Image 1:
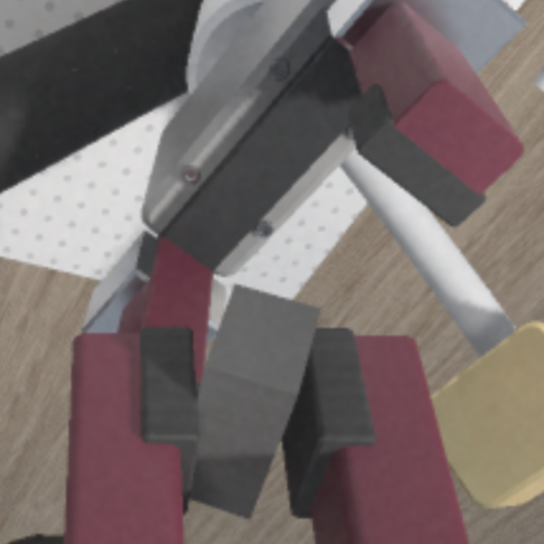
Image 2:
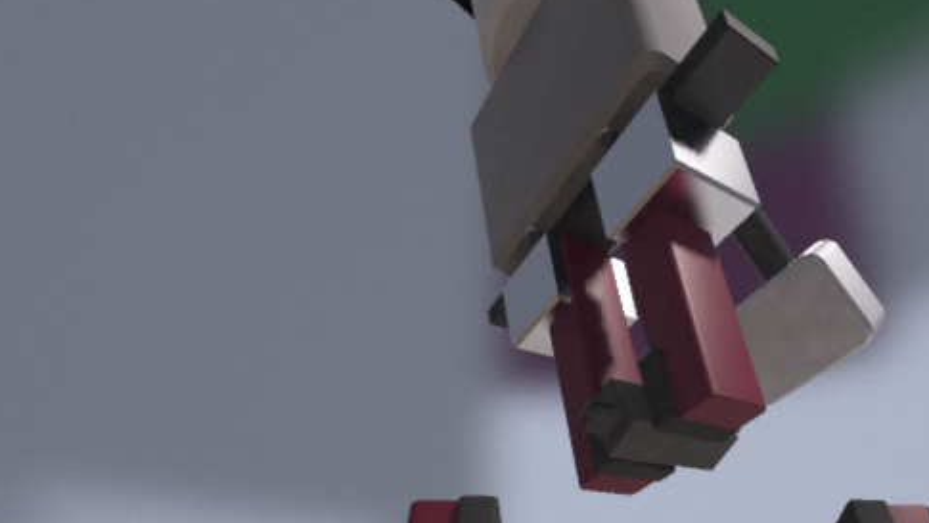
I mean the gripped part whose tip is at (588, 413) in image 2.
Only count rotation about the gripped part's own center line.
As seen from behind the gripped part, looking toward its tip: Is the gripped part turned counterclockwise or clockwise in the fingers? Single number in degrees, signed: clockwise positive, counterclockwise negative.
19.2
